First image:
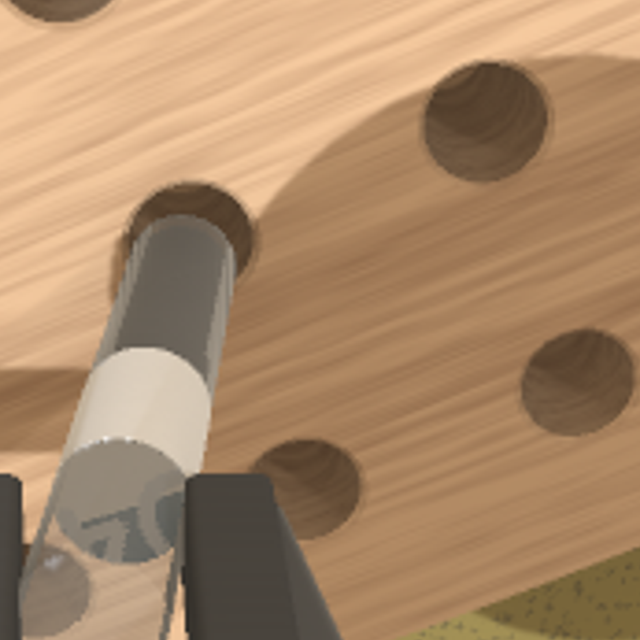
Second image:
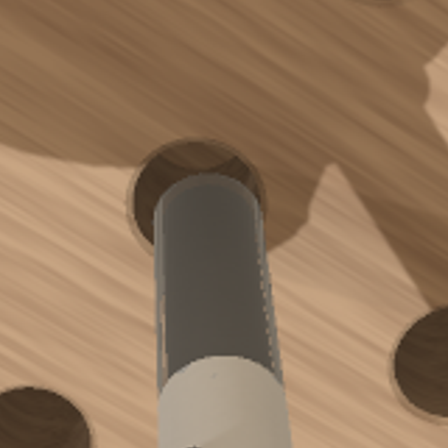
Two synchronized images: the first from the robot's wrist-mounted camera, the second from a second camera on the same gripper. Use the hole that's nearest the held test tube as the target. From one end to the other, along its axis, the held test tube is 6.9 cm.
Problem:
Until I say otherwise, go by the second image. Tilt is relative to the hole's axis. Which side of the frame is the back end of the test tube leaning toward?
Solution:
Right
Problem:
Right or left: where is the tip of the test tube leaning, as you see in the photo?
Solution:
left
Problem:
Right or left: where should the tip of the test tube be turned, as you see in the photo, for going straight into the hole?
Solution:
right
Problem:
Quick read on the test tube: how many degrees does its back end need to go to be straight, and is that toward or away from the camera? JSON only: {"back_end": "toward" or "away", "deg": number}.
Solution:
{"back_end": "toward", "deg": 8}
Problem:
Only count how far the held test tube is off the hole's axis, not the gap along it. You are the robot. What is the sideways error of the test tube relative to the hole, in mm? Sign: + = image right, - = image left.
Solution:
+1 mm
